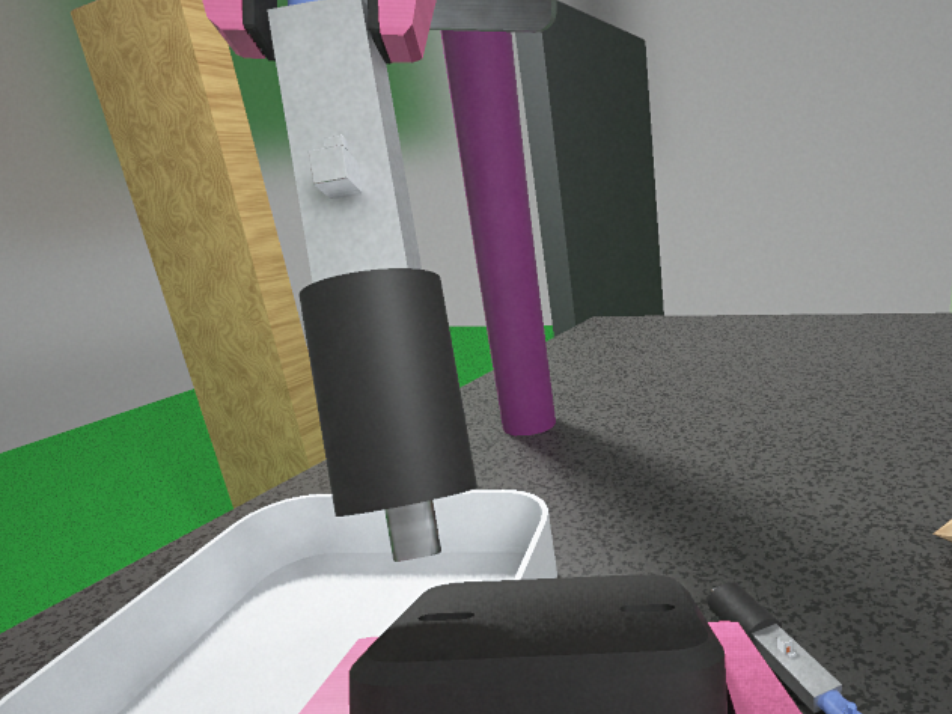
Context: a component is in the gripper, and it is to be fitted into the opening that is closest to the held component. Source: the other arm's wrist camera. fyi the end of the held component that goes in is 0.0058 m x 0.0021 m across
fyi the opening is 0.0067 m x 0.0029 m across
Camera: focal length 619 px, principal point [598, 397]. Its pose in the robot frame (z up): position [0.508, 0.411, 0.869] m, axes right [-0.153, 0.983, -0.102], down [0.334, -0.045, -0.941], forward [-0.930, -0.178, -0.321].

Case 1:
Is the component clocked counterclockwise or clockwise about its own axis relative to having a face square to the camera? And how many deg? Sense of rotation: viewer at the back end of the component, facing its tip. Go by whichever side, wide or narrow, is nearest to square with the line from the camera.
Clockwise, 18 deg
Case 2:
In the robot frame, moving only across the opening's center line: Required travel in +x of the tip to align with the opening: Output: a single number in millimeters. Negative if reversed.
-0.7
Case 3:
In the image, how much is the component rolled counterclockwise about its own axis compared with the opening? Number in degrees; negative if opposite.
-1
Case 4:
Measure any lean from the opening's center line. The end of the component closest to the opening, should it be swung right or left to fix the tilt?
It should be swung left.
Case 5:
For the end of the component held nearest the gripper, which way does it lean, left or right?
left
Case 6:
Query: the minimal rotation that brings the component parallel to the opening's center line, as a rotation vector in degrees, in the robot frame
[-8, -1, -3]
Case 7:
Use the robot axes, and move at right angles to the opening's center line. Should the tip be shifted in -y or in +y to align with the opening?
+y
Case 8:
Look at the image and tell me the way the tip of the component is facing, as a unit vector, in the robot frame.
[0.35, 0.15, -0.93]
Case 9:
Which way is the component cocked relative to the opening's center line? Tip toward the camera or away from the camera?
Toward
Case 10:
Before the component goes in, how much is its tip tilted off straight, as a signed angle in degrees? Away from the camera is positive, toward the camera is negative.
-2°
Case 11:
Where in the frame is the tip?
[417, 557]
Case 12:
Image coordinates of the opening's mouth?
[446, 616]
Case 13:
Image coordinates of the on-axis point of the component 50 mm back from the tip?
[349, 156]
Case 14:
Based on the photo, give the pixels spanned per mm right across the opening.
8.6
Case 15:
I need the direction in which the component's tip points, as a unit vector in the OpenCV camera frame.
[0.18, 0.98, -0.05]
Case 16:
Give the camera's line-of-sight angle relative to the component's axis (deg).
82 deg
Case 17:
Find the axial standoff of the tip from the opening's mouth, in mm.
7.2 mm
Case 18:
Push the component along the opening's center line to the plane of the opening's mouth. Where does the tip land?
[419, 618]
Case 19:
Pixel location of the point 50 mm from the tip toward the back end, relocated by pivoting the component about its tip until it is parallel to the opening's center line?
[408, 149]
